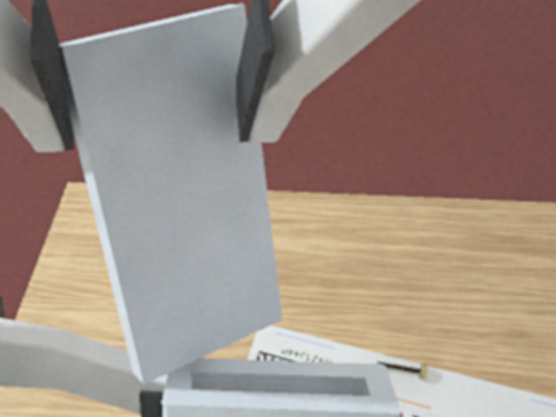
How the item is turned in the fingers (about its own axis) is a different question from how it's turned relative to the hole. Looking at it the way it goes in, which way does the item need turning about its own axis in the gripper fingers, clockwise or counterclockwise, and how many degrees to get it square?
25.6° clockwise
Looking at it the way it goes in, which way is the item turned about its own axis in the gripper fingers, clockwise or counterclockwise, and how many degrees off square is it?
25.6° counterclockwise
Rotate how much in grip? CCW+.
-25.6°
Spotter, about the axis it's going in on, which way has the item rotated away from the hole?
Counterclockwise
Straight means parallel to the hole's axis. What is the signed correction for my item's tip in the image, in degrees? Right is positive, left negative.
-8.1°
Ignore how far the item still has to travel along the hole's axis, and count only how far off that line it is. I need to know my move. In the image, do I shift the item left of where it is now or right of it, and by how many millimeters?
Right of it, 17.8 mm
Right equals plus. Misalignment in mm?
-17.8 mm
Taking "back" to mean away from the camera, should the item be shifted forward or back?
forward
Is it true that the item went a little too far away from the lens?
Yes
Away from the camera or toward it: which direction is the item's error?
Away from the camera.
